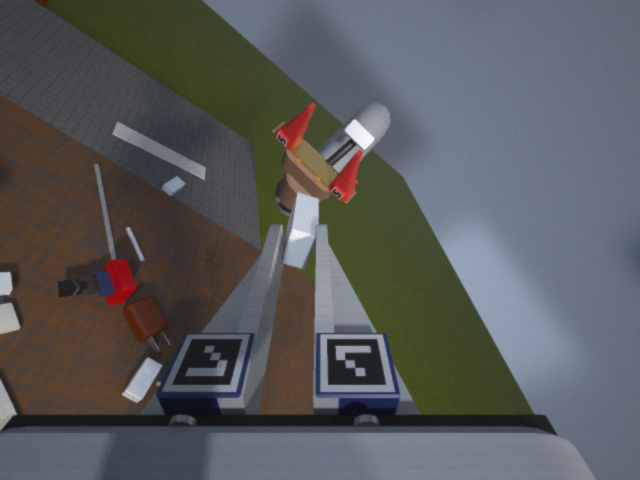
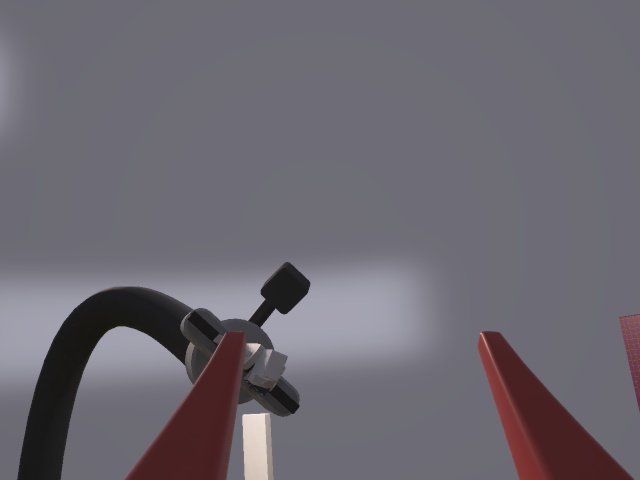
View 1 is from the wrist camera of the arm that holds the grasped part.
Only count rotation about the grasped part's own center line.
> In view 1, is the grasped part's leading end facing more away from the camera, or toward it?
away
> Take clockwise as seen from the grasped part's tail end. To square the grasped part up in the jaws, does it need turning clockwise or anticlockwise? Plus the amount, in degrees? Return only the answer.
anticlockwise, 19°
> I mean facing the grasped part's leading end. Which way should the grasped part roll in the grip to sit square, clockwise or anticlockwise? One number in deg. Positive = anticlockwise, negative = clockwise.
-19
